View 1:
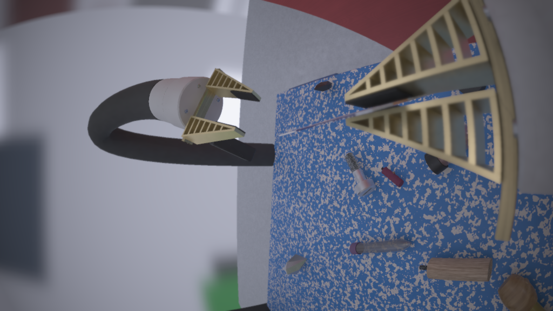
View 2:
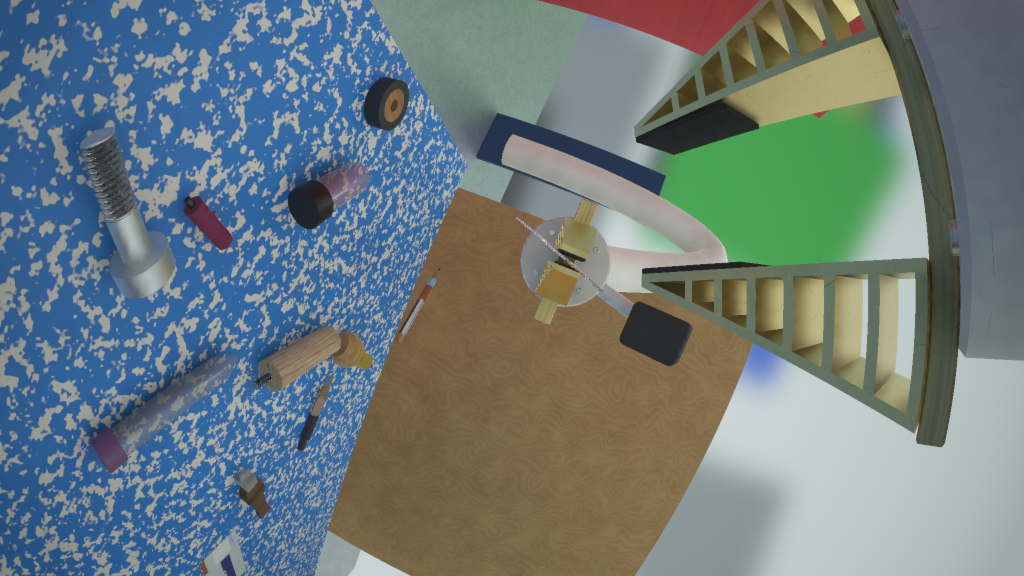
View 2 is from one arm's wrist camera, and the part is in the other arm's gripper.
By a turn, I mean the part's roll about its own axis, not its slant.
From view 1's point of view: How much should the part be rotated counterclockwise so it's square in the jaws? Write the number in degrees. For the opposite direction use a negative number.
-19
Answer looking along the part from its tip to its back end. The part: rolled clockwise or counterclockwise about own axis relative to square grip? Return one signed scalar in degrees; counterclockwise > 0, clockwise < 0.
-19
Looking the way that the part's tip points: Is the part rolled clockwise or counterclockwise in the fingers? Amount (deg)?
counterclockwise, 19°
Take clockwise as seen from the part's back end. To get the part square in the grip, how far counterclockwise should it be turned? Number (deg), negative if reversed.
-19
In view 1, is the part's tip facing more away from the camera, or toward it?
away
